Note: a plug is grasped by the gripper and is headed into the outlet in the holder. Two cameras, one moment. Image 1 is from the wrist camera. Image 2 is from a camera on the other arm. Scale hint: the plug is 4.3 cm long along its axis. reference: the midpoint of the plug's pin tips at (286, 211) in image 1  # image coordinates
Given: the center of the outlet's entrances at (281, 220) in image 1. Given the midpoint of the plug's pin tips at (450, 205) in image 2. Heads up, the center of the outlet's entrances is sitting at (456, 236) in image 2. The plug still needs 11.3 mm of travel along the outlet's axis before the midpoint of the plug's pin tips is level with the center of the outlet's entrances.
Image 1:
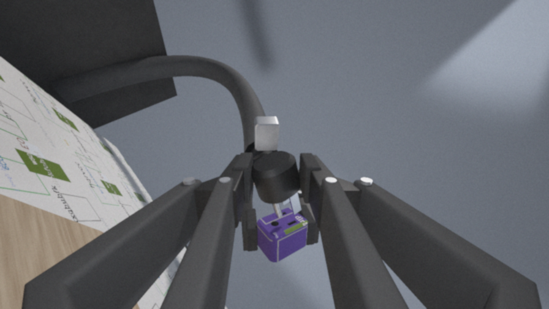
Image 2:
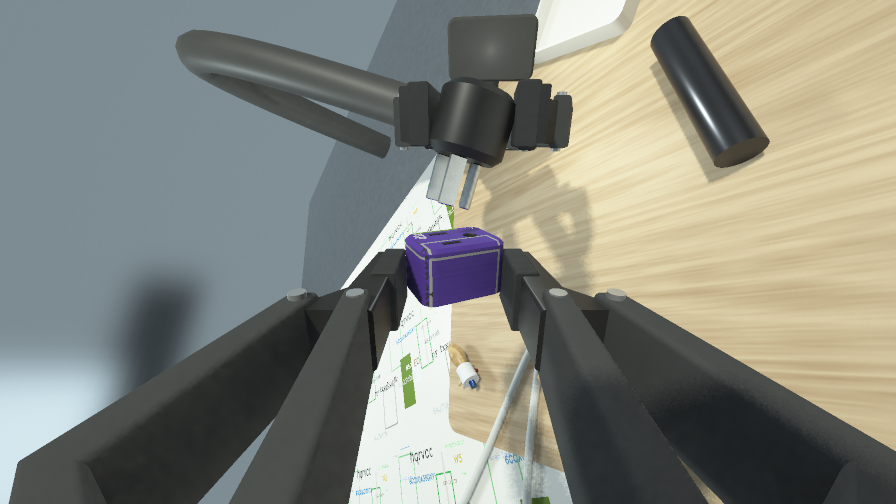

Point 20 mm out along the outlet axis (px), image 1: (281, 197)
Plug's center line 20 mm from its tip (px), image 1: (279, 189)
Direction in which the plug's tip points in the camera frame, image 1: [0.23, 0.86, 0.46]
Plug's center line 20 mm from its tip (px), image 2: (464, 154)
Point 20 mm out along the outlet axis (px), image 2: (457, 184)
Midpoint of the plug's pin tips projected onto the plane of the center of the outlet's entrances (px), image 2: (450, 233)
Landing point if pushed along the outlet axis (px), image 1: (285, 224)
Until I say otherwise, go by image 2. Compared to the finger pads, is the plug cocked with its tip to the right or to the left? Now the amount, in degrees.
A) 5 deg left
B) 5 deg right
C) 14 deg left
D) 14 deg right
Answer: C
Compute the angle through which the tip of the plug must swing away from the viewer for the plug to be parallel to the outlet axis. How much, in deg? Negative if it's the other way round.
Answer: 8
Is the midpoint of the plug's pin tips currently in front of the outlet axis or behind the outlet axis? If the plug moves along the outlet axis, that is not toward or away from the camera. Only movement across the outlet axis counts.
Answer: Behind
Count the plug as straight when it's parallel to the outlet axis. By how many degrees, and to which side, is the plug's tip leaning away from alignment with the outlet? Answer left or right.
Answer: 15 degrees, left
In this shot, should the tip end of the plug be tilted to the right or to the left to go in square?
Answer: It should be tilted to the right.
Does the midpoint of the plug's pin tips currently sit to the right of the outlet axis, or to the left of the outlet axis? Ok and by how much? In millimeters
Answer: 2.4 mm left
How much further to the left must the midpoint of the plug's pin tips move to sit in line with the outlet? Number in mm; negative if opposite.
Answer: -2.4
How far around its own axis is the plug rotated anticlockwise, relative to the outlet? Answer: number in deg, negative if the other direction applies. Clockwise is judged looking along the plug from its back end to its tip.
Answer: -2
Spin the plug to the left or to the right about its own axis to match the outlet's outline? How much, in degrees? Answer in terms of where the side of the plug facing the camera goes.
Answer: 2 deg right
